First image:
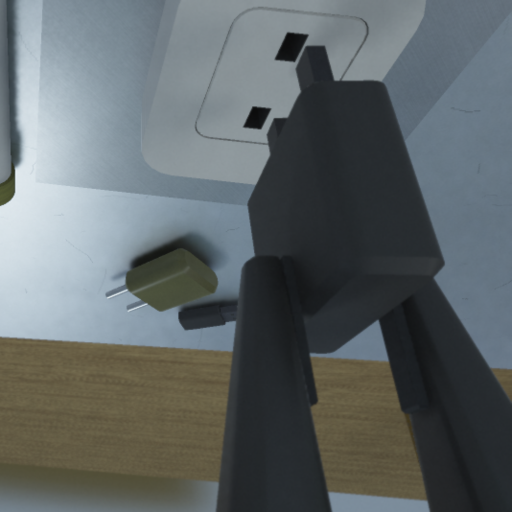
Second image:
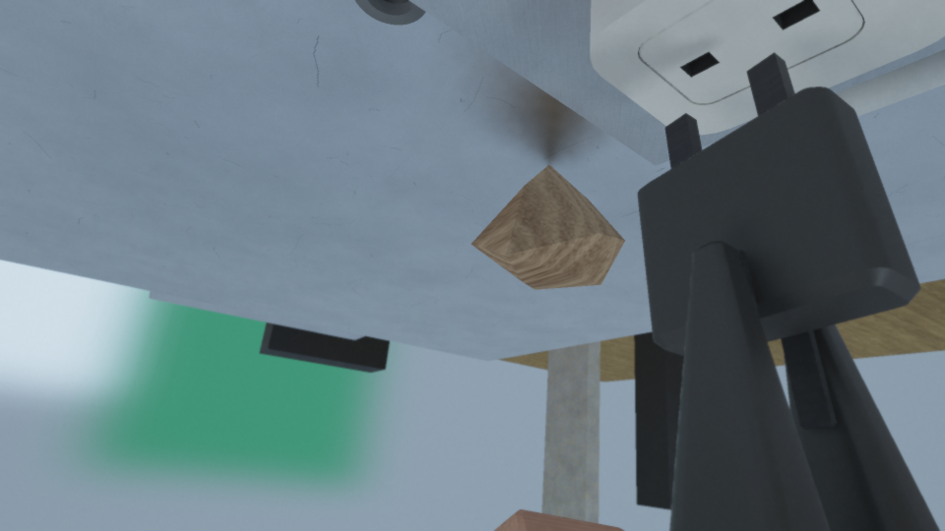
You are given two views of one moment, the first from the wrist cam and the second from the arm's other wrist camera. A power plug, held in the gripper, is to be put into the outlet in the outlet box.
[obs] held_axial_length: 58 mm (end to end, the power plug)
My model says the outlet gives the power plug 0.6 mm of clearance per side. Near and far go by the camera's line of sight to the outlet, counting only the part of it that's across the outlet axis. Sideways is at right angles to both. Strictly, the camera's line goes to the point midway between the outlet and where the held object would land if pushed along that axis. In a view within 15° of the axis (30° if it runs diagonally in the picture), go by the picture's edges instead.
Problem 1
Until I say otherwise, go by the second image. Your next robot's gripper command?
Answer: Swing the power plug's rear end 5 deg to the left and 5 deg further from the camera, pivoting on its tip. Twist it 7 deg clockwise, as seen from its rear end. Shift the power plug 6.2 mm to the right and 2.3 mm nearer to the camera. Then push it straight in.
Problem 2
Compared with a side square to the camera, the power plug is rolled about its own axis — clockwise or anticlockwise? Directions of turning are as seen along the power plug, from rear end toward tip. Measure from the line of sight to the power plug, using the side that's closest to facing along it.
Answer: Anticlockwise
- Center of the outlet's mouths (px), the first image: (272, 85)
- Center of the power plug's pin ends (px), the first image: (292, 93)
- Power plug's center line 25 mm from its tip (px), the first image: (310, 178)
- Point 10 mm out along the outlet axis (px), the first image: (278, 110)
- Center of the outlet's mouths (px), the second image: (744, 41)
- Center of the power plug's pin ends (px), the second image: (719, 95)
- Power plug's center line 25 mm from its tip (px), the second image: (738, 182)
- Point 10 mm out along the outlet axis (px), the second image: (748, 76)
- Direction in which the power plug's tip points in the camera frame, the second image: [0.05, -0.89, 0.46]
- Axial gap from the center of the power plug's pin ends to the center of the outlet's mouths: 11.7 mm
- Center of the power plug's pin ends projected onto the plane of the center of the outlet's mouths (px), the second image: (716, 55)
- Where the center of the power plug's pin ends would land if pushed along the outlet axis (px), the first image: (284, 63)
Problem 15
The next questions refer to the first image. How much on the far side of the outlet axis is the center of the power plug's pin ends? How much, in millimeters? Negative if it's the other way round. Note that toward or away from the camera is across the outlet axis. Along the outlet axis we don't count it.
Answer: -5.4
